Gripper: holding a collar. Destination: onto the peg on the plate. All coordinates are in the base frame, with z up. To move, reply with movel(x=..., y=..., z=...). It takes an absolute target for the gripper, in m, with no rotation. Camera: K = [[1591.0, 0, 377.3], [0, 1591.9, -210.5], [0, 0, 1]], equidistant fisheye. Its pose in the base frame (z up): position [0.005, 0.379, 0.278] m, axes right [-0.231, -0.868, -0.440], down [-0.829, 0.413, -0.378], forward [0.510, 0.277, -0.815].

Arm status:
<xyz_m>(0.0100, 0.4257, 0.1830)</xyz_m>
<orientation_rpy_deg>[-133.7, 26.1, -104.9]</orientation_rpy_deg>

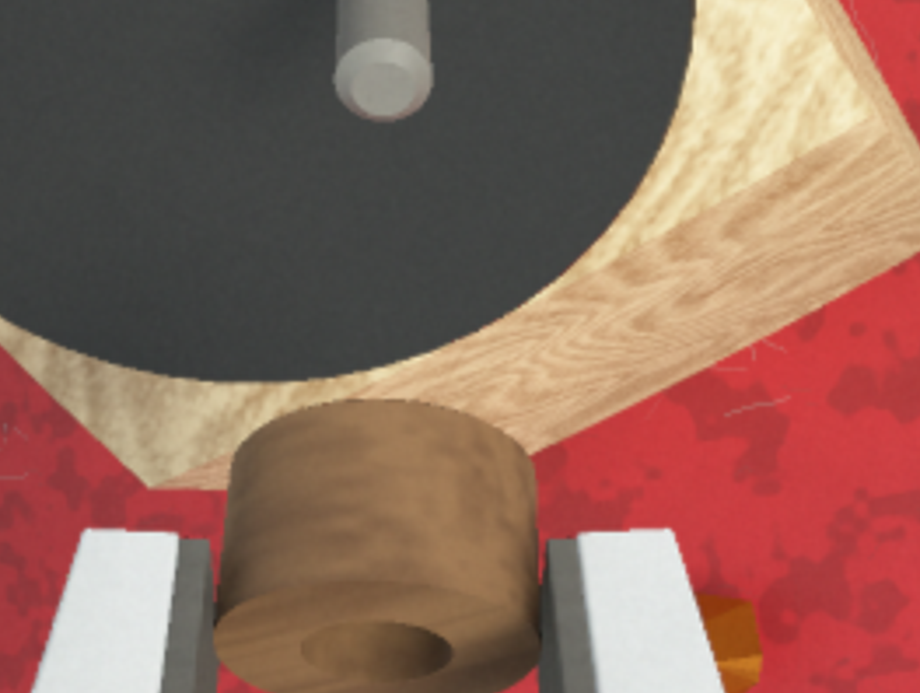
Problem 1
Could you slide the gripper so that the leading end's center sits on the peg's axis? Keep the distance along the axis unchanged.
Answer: movel(x=0.0175, y=0.4194, z=0.1913)
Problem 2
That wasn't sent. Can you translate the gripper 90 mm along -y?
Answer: movel(x=0.0100, y=0.3357, z=0.1830)
